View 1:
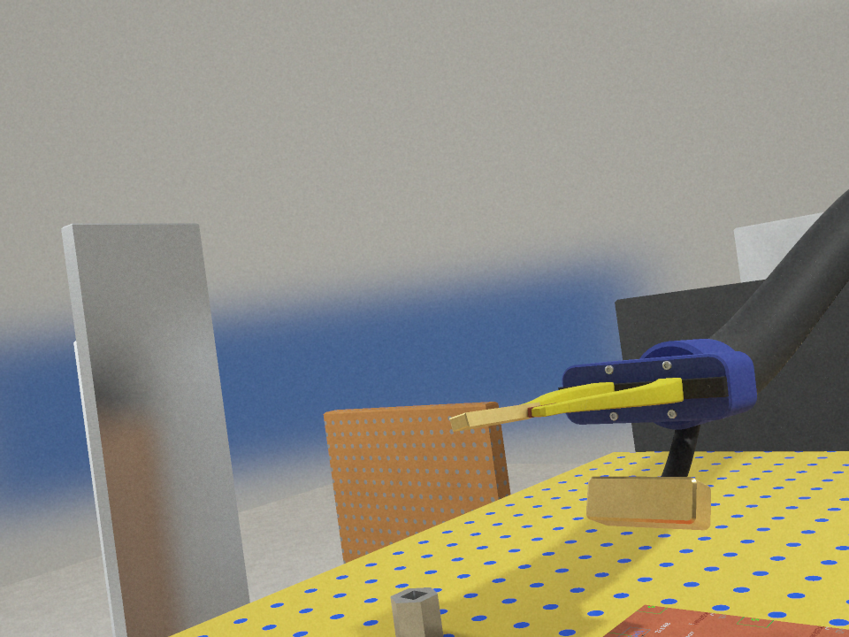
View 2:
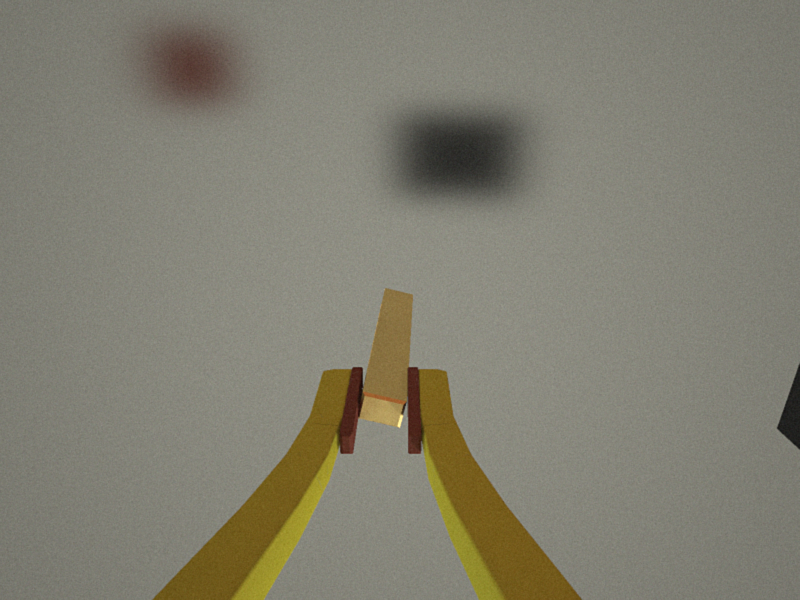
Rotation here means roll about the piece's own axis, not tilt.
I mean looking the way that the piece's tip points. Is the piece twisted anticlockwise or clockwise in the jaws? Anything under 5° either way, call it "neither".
Clockwise
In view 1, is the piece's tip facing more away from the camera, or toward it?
Toward
